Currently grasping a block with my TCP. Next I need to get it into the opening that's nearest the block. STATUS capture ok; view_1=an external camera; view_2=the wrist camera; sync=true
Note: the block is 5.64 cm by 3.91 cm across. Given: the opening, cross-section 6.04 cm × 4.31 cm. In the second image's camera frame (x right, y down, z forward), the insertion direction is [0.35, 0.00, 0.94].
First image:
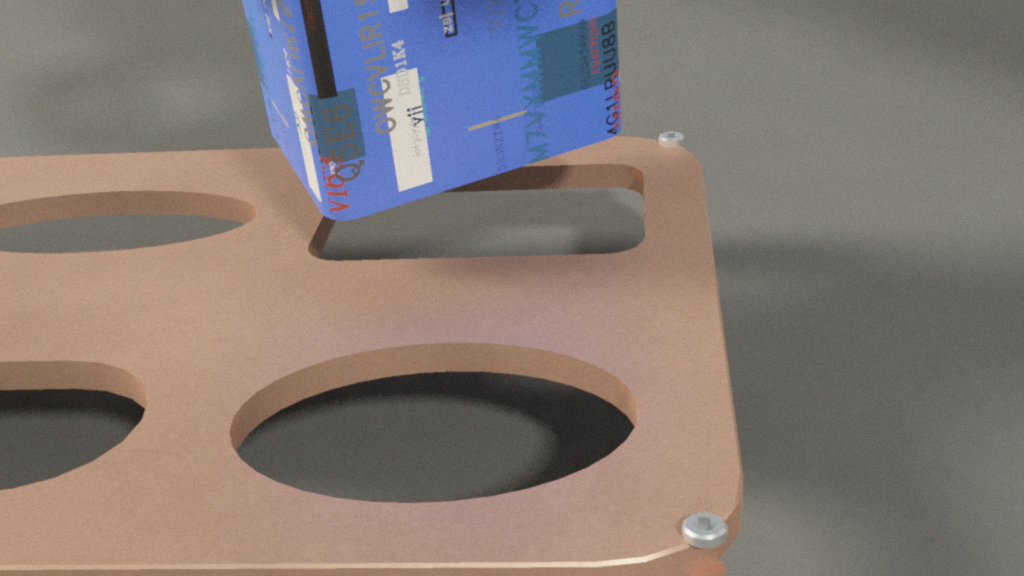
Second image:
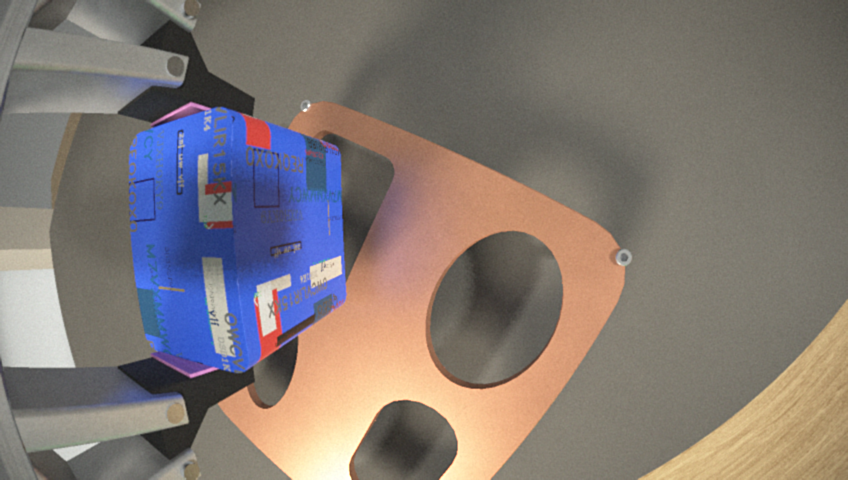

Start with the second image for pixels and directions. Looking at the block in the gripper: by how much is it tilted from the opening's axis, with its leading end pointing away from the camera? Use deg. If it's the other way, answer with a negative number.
11
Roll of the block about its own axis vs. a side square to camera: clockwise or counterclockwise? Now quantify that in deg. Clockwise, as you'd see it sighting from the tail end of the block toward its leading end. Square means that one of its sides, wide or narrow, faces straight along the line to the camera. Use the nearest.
clockwise, 5°
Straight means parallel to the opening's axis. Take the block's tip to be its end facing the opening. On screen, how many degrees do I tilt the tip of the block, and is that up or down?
5°, down
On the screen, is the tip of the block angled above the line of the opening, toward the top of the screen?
Yes
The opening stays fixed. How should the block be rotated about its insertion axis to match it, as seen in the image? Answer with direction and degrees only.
clockwise 28 degrees
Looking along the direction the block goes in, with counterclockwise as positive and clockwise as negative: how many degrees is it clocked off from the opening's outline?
28°
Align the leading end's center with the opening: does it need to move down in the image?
no
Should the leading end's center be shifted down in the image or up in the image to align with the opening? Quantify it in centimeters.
up, 0.59 cm
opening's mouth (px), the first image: (482, 209)
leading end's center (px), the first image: (443, 127)
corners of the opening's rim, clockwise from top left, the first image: (345, 172), (642, 162), (645, 252), (300, 261)
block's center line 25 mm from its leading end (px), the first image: (426, 1)
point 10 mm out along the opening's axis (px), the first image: (478, 159)
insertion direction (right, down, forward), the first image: [0.06, 0.90, 0.44]
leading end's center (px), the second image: (293, 227)
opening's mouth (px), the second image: (323, 213)
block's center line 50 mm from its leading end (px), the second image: (188, 242)
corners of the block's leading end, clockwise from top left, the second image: (249, 154), (340, 142), (347, 308), (257, 301)
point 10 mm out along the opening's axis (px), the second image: (307, 212)
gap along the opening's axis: 1.69 cm
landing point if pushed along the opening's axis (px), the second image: (321, 228)
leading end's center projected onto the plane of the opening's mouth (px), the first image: (451, 213)
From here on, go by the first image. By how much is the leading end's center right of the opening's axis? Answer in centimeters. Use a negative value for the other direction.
-0.59
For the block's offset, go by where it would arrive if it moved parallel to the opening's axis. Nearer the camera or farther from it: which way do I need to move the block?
Farther from it.
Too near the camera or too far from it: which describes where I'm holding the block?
Too near the camera.
